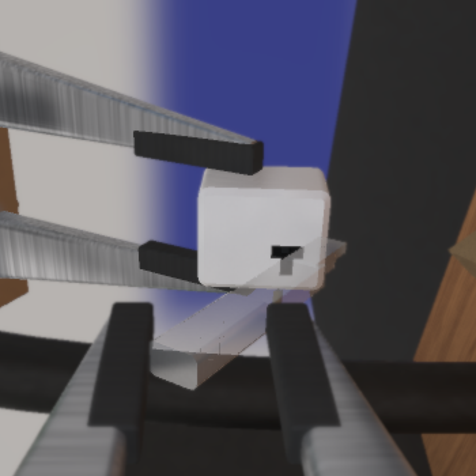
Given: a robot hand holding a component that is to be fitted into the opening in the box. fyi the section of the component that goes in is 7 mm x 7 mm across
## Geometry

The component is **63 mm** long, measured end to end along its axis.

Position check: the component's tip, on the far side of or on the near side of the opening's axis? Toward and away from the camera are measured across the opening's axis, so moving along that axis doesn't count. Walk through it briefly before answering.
Tip at [331, 252], opening at [286, 260]
Gap along the axis ≈ 5.3 mm
Pushed straight in, it lands at [329, 244]
Its miss has a component of 9.5 px to the near side
Scale that way ≈ 3.73 px/mm
Offset = 9.5 / 3.73 = 2.5 mm
=> near side
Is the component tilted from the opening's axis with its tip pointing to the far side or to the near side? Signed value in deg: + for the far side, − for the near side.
+9
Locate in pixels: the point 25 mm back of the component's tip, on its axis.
[281, 288]
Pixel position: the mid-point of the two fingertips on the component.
[210, 317]
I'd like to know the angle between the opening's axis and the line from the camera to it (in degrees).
24
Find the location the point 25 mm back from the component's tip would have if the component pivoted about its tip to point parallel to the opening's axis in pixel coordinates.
[343, 301]
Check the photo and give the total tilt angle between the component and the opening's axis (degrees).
30
